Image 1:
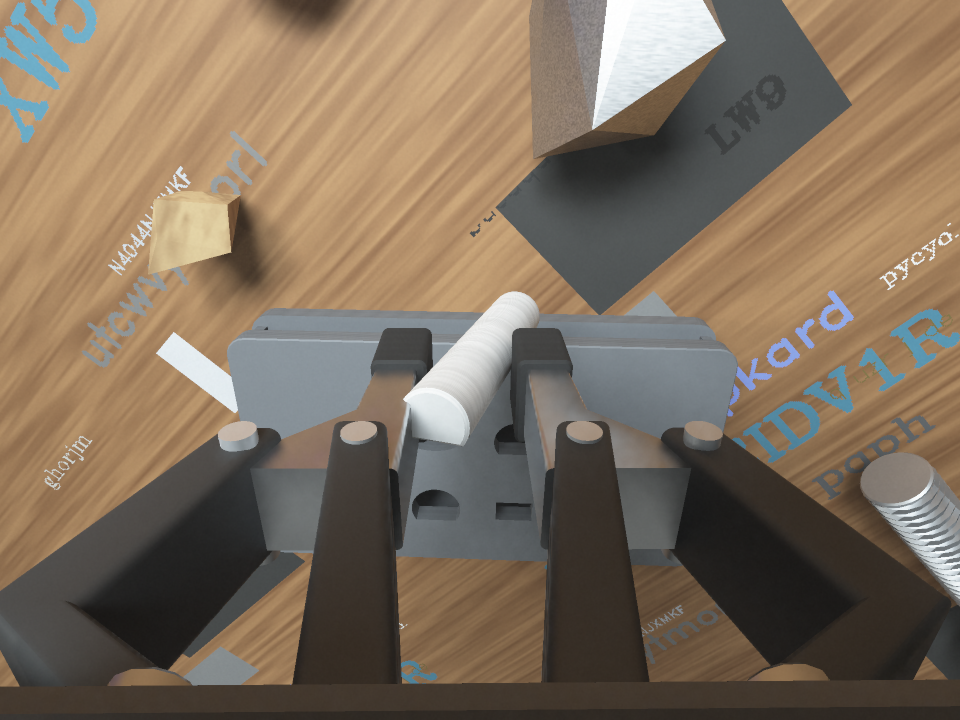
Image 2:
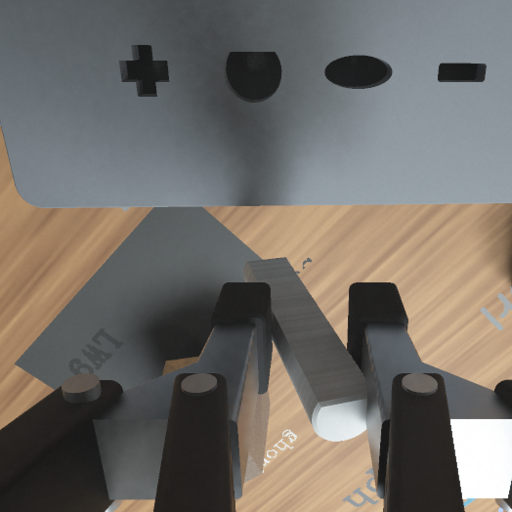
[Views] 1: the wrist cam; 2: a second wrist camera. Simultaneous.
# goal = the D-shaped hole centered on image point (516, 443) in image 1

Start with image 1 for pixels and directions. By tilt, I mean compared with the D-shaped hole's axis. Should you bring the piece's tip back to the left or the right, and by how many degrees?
The left, 14°
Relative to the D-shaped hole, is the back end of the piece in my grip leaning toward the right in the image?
No
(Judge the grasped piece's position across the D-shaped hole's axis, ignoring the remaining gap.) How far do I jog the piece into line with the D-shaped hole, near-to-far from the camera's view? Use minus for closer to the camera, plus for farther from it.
+43.6 mm
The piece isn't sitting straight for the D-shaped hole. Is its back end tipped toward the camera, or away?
Toward
